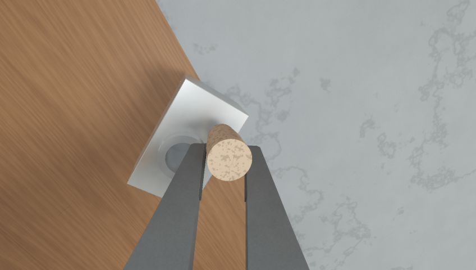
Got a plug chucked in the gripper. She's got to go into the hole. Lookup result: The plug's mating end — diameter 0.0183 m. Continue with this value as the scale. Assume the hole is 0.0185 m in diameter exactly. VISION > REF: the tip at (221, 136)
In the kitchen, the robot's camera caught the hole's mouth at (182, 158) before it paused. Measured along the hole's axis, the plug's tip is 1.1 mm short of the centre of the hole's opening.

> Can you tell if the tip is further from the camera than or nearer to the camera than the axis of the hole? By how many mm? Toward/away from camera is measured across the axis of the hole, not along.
9.4 mm nearer
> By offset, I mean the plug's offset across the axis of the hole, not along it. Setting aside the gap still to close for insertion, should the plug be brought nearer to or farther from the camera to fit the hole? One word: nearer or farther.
farther
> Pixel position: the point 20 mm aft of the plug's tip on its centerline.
(226, 150)
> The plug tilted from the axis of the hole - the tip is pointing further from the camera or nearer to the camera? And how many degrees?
0.3° further
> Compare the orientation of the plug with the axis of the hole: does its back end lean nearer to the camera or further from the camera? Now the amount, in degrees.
0.3° nearer
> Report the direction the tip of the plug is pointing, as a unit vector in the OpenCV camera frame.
[-0.18, -0.31, 0.93]
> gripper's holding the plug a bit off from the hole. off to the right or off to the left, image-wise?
to the right
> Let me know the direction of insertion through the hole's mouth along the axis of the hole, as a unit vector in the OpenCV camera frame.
[-0.19, -0.32, 0.93]
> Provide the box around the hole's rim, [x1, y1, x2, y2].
[165, 142, 199, 174]
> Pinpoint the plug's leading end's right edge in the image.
(234, 134)
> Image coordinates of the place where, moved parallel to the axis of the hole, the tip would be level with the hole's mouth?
(221, 136)
